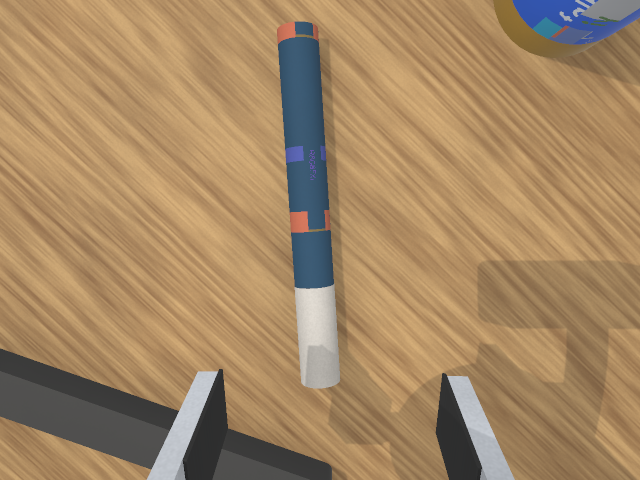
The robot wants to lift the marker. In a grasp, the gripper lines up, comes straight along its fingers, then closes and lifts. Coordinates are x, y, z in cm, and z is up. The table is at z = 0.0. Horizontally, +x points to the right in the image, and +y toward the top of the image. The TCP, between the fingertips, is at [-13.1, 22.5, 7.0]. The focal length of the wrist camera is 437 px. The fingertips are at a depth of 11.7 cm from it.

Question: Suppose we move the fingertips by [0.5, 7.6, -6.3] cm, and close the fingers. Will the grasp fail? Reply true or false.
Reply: false

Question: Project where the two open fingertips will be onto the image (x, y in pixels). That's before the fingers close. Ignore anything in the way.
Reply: [273, 143] and [417, 143]

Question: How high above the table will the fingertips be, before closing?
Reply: 0.7 cm
